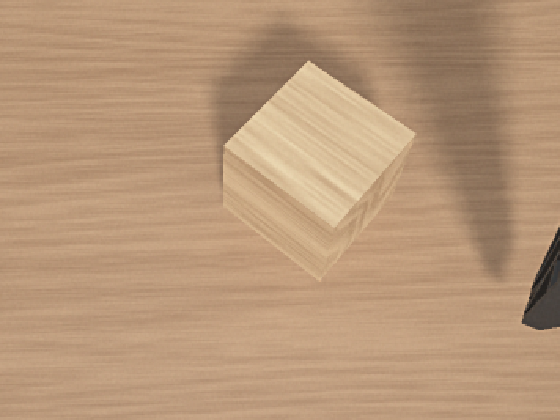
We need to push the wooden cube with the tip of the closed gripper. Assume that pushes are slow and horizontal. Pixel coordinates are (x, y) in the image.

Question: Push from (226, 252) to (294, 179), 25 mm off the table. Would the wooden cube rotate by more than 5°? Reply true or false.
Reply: false
